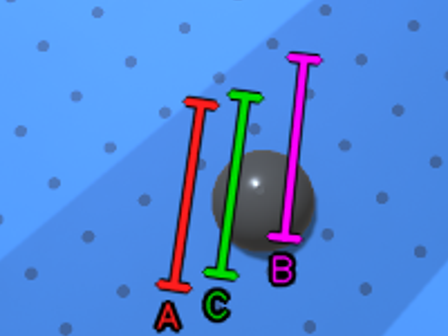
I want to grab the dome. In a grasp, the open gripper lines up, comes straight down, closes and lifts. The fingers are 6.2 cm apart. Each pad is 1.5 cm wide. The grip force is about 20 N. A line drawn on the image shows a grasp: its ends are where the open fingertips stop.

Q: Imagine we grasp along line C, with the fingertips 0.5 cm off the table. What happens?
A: It's held firmly, and lifts cleanly.
